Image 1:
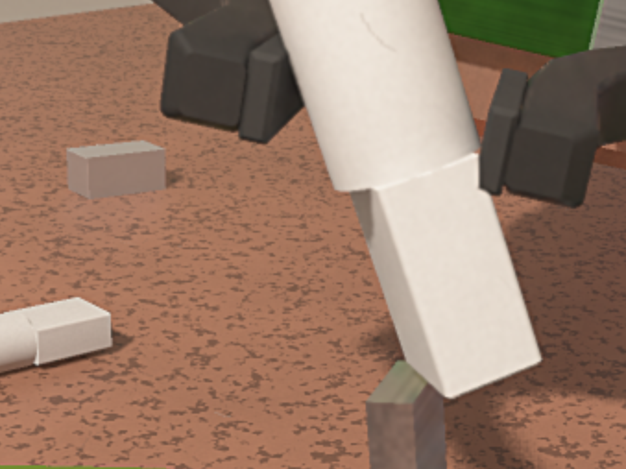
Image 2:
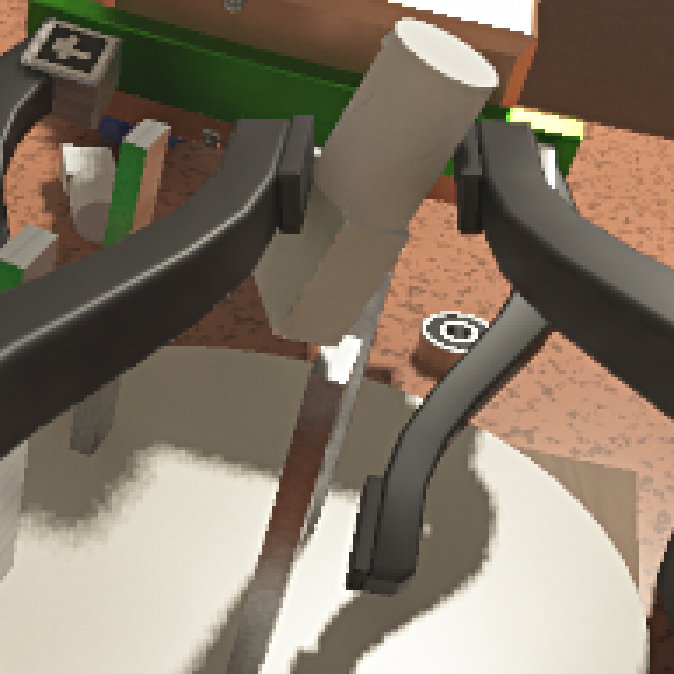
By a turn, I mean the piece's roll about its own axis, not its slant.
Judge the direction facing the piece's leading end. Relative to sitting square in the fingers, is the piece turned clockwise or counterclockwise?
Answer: Clockwise

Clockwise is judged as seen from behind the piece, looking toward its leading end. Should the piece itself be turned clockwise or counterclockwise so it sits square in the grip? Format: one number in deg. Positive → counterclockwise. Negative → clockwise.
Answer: -21

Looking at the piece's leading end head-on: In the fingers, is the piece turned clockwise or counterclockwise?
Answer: Clockwise
